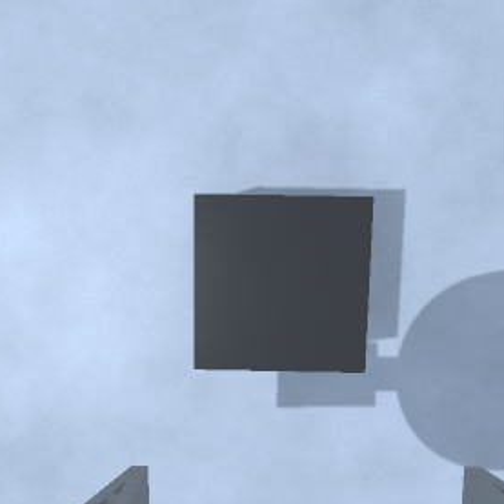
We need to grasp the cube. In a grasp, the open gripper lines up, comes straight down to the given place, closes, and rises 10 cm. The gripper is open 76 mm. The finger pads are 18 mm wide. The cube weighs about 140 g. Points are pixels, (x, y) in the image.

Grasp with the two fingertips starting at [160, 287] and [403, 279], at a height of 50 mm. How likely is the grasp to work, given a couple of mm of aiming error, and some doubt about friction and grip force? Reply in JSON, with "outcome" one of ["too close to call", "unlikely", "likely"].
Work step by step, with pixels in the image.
Way in: clear.
The fingers overlap it by 4 mm from their tips.
Width at the pads: 54 mm
Once gripped, the pads press on it head-on.
Weight: about 140 g
Center of mass: [279, 279], 1 mm horizontally from the middle of where it's gripped
The pads can hold that.
Answer: {"outcome": "likely"}
